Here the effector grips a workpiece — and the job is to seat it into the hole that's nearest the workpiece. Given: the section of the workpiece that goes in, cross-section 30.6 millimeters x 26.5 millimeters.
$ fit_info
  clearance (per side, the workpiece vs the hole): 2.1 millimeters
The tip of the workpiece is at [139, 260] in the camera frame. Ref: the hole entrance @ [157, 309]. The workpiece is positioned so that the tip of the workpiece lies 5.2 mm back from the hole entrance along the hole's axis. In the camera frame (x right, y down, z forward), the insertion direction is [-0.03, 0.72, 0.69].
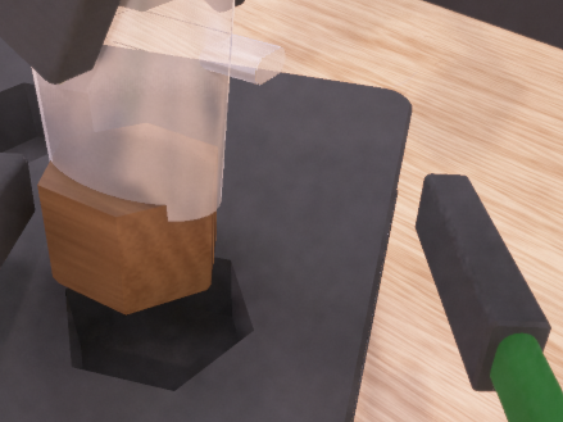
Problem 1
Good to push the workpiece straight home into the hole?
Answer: Not yet. Tilt the workpiece's upper end 4° to the left and 7° nearer to the camera, pivoting on its leading end. Roll it 16° anticlockwise, as seen from its upper end. Move the workpiece 2 mm to the right and 8 mm nearer to the camera. Then slide it straight in.

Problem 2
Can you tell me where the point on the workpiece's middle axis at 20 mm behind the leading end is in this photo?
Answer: [133, 162]

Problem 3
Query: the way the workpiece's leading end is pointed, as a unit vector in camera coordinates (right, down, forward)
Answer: [-0.07, 0.80, 0.59]

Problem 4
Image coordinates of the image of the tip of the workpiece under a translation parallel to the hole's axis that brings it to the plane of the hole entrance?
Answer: [142, 280]

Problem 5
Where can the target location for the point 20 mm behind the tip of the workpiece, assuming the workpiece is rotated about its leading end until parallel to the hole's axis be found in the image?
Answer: [125, 171]

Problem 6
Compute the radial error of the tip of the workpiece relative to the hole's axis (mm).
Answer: 8 mm
